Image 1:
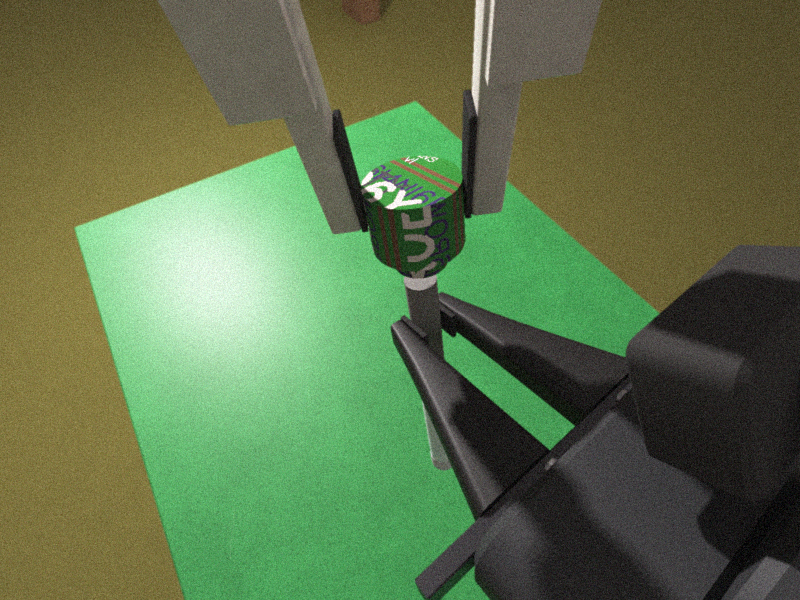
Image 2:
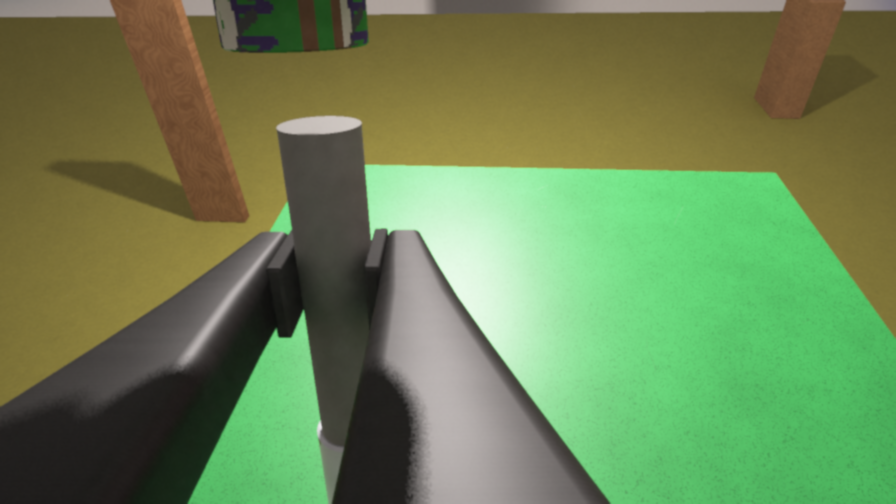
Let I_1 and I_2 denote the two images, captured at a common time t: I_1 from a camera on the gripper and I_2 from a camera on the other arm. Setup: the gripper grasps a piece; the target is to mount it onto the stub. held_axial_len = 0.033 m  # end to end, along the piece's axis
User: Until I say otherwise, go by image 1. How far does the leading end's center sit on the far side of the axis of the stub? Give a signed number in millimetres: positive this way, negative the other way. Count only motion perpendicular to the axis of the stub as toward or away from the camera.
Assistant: -3.4

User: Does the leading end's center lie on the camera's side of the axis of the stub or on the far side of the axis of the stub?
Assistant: camera's side

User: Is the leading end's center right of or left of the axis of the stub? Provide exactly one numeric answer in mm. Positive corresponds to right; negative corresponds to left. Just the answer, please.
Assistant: 1.1

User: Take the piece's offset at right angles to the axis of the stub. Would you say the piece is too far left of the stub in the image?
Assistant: No
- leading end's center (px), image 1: [421, 260]
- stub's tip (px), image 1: [420, 278]
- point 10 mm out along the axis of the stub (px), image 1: [417, 259]
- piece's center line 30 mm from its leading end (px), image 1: [412, 188]
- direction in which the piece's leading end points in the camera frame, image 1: [0.13, 0.71, 0.70]
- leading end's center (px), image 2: [297, 45]
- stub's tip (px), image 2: [319, 124]
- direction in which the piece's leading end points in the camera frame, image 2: [0.01, 0.90, 0.43]
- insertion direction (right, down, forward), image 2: [0.01, 0.90, 0.43]
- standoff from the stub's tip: 11.7 mm
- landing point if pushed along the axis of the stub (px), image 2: [307, 129]
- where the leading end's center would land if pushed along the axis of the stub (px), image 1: [423, 284]
